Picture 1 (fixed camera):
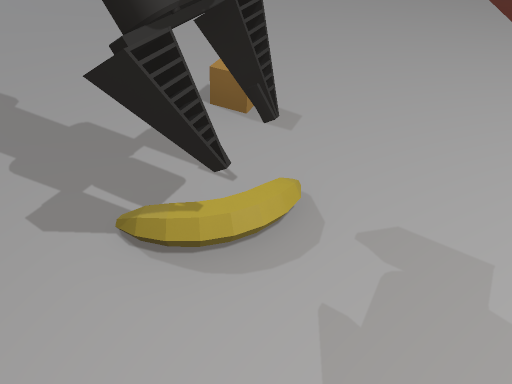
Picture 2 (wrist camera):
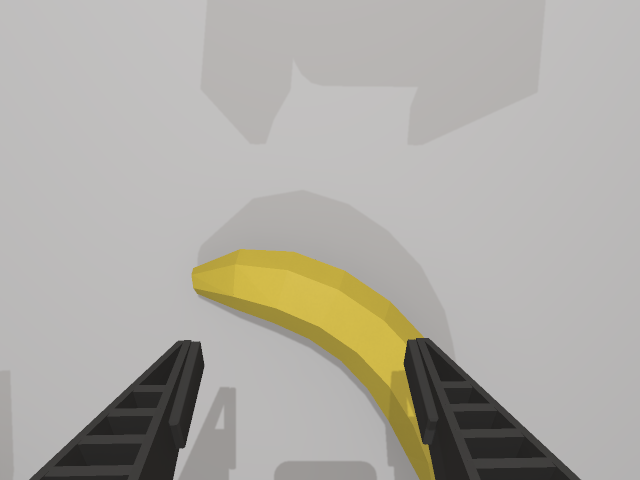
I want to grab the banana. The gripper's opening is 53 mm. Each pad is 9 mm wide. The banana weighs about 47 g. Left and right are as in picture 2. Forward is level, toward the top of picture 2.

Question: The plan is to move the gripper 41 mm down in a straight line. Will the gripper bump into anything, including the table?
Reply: Yes.
